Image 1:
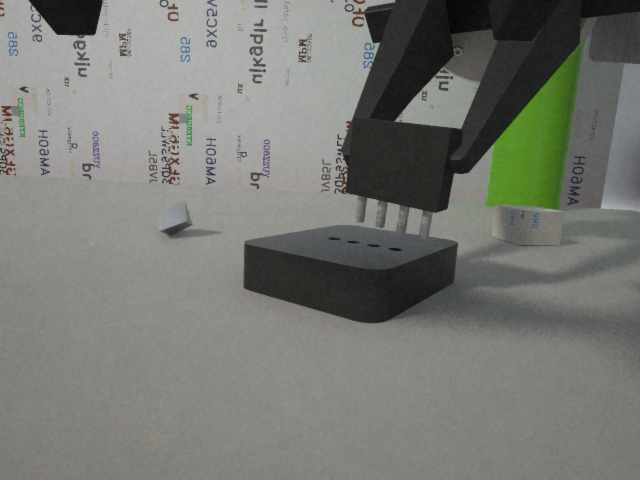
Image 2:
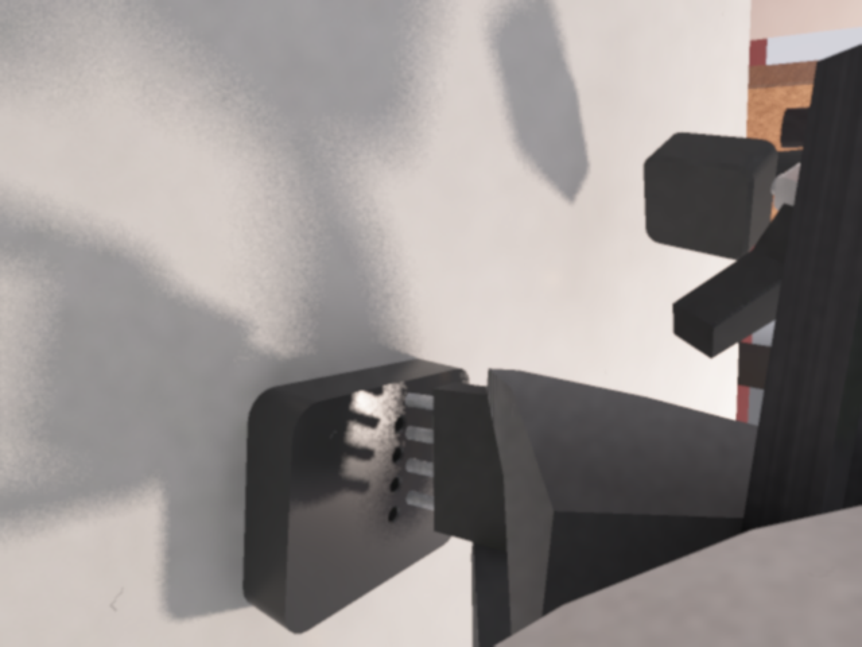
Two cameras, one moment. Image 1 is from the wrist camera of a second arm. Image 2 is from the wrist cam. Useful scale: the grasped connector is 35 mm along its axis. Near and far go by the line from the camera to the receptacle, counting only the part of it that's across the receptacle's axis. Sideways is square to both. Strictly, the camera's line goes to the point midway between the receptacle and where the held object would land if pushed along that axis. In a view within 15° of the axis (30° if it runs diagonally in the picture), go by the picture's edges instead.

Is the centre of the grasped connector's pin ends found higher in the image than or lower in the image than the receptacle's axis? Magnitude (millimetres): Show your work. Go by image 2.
Leading end at (409, 448), receptacle at (397, 470)
Gap along the axis ≈ 5.8 mm
Pushed straight in, it lands at (391, 442)
Its miss has a component of 24.2 px up in the image
Scale that way ≈ 4.11 px/mm
Offset = 24.2 / 4.11 = 5.9 mm
Final answer: higher, 5.9 mm

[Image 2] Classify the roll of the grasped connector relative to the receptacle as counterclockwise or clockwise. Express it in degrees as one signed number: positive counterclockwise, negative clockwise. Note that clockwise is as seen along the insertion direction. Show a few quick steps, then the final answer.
Across its leading end, its midline runs from (409, 393) to (410, 502)
Matched to the receptacle, that would run from (408, 394) to (410, 502)
So it's rolled about 0°
Final answer: 0

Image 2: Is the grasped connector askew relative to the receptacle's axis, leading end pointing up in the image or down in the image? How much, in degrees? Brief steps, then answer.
Leading end at (409, 448)
20 mm back along its center line: (482, 463)
If it were straight, that would be at (479, 473)
The difference has a component of 10.5 px up in the image
At about 4.6 px/mm, that's 10.5 / 4.6 = 2.3 mm
Its back end leans asin(2.3 / 20) = 7° that way, so its leading end points down in the image
Final answer: down, 7°

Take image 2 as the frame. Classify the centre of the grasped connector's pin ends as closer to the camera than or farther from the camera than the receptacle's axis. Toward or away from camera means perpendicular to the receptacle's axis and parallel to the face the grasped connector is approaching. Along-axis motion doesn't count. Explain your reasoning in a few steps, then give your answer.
Image 2: leading end at (409, 448), receptacle at (397, 470)
Image 1: leading end at (390, 229), receptacle at (363, 243)
Let g be the gap along the axis, d the offset away from image 2's camera, and s the offset downward in image 2
s ≈ -5.9 mm
In image 2 it looks 1.0 mm out along the axis: 0.81 g + 0.58 d + 0.01 s = 1.0
In image 1 it looks 8.5 mm across the axis (right is positive): -0.83 d - 0.56 s = 8.5
Solving: g = 5.8 mm, d = -6.3 mm
Final answer: closer

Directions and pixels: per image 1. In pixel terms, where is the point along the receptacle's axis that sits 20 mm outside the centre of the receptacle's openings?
(367, 185)

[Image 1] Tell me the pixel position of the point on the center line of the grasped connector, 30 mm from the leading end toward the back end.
(403, 137)

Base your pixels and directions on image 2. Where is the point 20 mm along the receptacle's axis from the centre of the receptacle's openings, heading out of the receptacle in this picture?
(462, 495)

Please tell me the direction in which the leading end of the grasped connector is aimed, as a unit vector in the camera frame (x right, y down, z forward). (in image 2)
[-0.83, -0.04, 0.56]

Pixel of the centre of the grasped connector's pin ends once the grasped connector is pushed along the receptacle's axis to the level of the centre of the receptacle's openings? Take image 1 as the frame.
(388, 246)
